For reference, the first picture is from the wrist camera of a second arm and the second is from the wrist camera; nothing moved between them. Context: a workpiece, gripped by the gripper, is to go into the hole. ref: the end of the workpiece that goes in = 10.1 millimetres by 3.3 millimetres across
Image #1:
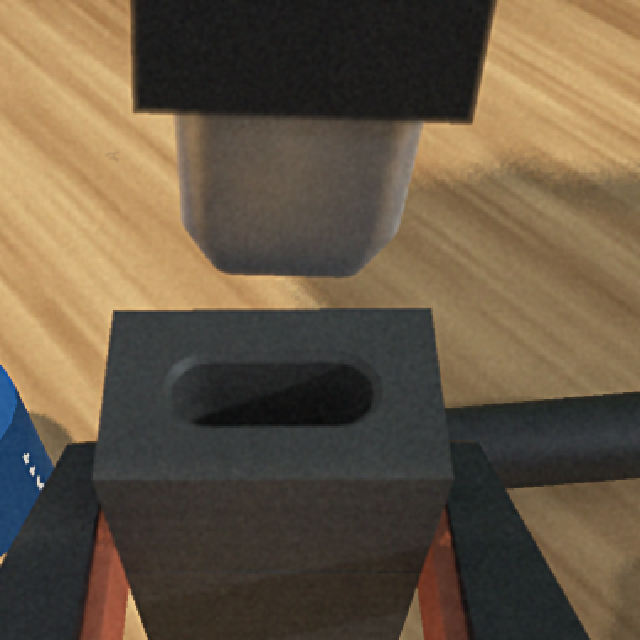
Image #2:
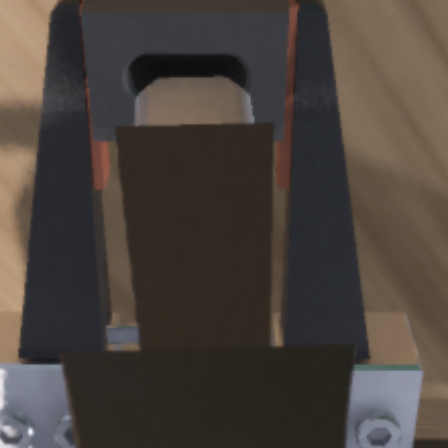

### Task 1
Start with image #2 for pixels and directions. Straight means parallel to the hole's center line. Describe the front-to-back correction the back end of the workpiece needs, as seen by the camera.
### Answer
Leaning toward the camera
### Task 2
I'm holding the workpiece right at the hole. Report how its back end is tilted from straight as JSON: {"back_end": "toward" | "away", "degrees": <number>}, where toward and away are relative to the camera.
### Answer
{"back_end": "away", "degrees": 3}
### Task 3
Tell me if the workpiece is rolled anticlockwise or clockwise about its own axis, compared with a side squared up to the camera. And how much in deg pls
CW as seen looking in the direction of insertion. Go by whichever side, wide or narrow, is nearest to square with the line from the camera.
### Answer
2 deg clockwise
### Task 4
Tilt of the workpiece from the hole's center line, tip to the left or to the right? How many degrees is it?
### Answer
3 deg left
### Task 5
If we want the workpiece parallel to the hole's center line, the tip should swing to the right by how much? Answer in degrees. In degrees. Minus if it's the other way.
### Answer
3
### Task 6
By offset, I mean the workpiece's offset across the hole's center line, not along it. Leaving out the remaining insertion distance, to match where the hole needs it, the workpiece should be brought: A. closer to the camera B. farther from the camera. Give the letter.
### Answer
B
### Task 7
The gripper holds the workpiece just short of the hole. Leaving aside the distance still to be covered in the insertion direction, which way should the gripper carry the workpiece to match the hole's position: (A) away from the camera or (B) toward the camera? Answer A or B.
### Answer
A
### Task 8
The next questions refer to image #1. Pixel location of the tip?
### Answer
(286, 256)
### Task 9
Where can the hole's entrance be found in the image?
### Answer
(272, 388)
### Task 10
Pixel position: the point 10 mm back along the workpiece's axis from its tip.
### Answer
(303, 69)
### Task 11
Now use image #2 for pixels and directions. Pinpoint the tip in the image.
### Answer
(192, 91)
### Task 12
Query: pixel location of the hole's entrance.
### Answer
(186, 80)
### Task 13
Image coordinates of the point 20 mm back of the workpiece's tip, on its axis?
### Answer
(198, 226)
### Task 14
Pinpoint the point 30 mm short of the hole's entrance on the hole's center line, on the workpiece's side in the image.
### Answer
(175, 257)
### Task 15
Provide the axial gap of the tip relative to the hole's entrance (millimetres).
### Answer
7.4
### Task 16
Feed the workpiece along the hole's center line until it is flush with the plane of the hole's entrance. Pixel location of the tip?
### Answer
(194, 55)
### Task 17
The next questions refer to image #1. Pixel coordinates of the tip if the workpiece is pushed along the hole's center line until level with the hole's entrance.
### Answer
(285, 356)
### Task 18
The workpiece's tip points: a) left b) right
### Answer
a
